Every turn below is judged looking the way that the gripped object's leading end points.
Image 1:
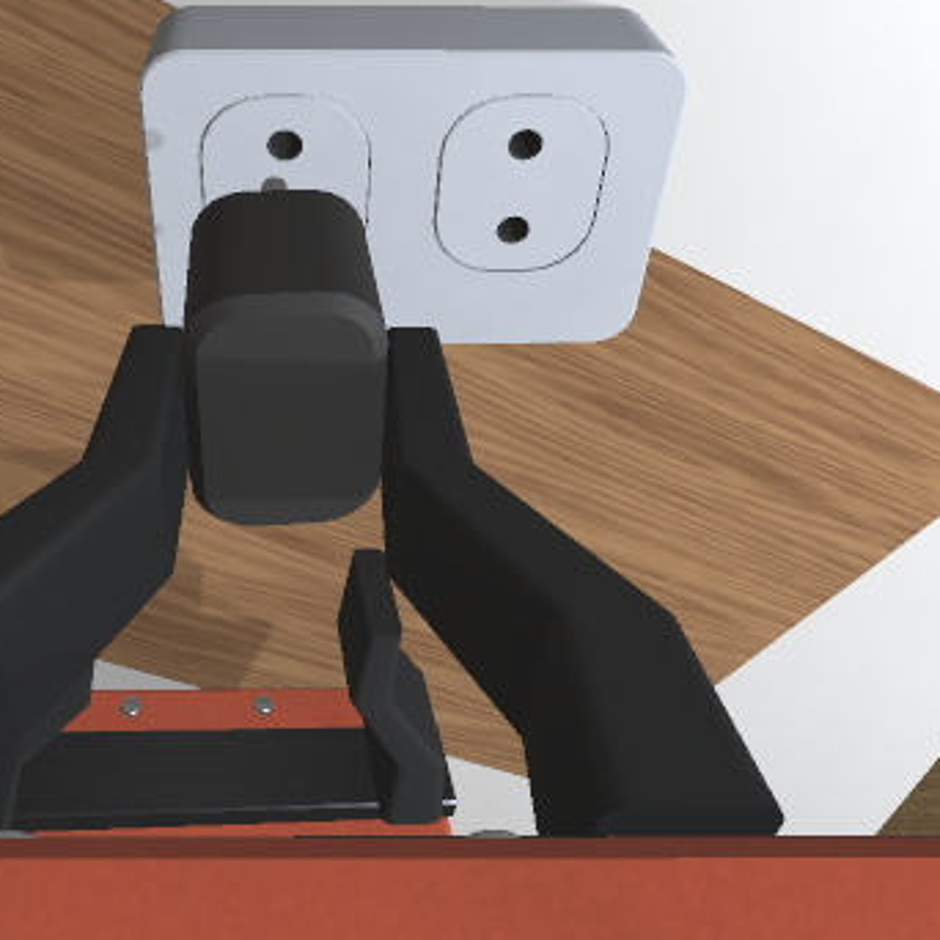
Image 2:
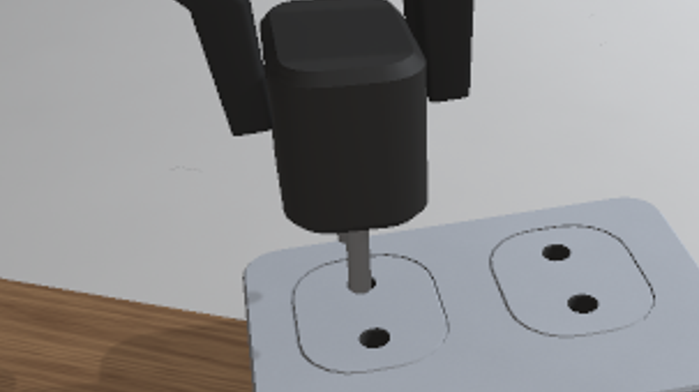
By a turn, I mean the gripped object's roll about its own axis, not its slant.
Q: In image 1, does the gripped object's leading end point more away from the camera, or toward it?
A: Away
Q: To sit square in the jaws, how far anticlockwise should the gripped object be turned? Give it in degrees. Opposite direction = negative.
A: 0
